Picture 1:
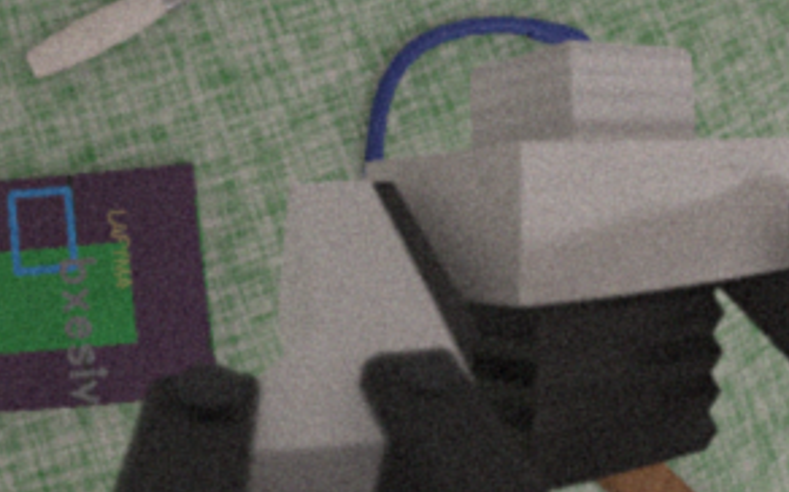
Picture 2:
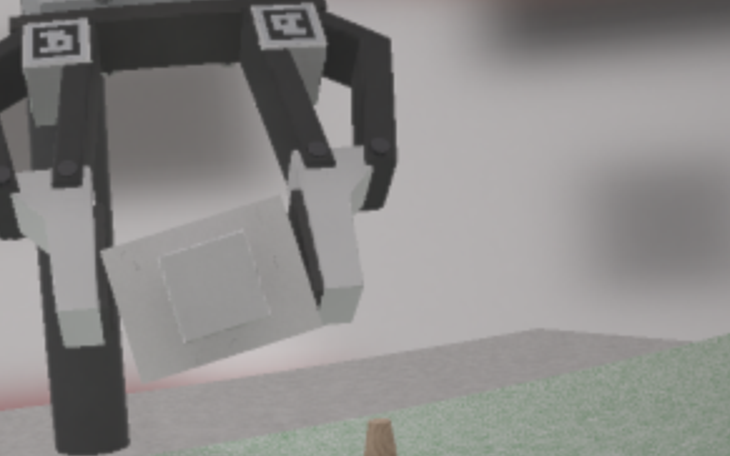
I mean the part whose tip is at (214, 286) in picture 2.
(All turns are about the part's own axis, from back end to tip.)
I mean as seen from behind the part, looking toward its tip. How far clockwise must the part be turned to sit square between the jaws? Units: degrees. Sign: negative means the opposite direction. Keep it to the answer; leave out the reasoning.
-12.6

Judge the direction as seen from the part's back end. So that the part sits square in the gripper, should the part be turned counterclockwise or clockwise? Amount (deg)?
12.6 degrees counterclockwise

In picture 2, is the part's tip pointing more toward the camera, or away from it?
toward

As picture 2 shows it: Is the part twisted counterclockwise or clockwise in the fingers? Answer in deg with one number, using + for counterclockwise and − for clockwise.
+12.6
